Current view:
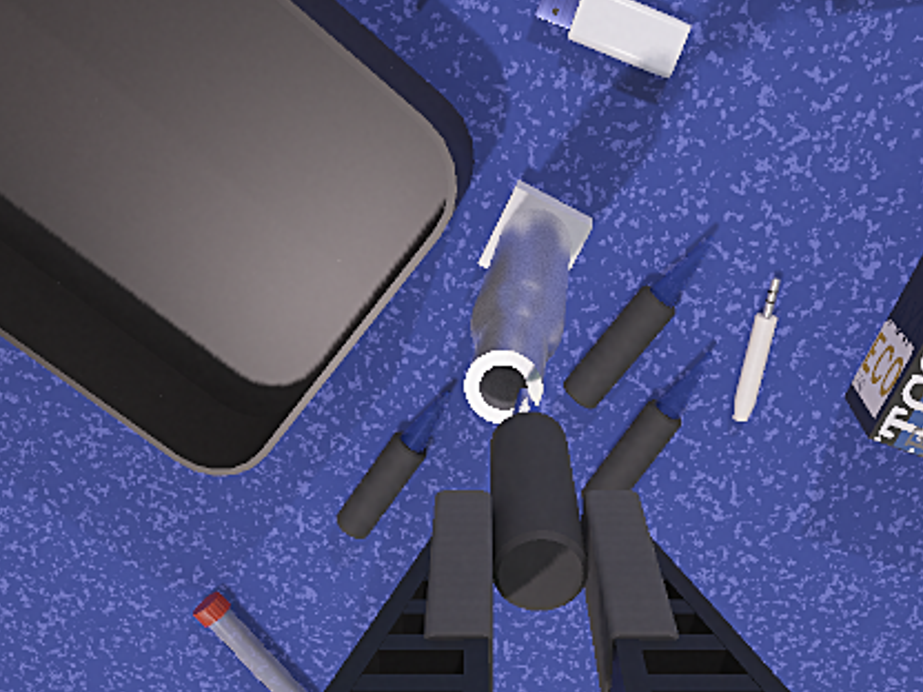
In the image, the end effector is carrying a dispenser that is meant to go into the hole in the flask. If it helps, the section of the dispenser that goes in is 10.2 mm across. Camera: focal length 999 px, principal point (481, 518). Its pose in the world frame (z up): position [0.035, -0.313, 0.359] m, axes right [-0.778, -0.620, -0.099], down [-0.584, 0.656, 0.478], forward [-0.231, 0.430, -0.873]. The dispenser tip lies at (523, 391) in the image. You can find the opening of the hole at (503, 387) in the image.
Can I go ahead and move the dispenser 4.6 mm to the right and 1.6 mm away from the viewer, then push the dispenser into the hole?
Not yet. That move goes the wrong way. Tilt the dispenser's tail end 6 deg to the left, pivoting on its leading end. Move the dispenser 4.6 mm to the left and 1.6 mm away from the viewer. Then push it straight in.

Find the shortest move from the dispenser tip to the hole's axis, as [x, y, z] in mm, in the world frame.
[3.3, 3.7, 0.0]

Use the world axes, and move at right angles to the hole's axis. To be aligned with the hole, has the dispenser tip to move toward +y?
yes

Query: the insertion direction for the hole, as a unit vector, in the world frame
[0.00, 0.00, -1.00]

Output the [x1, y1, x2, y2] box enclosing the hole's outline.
[479, 364, 527, 410]

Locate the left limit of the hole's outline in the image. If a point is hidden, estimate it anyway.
(479, 383)

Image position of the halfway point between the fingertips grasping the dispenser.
(536, 527)

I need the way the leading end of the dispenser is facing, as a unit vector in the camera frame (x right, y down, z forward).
[0.00, -0.50, 0.86]

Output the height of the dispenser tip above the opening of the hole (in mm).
4.3 mm

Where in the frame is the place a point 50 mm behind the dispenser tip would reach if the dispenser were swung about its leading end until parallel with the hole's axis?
(506, 494)

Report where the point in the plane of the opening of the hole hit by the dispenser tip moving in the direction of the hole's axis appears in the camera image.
(524, 385)
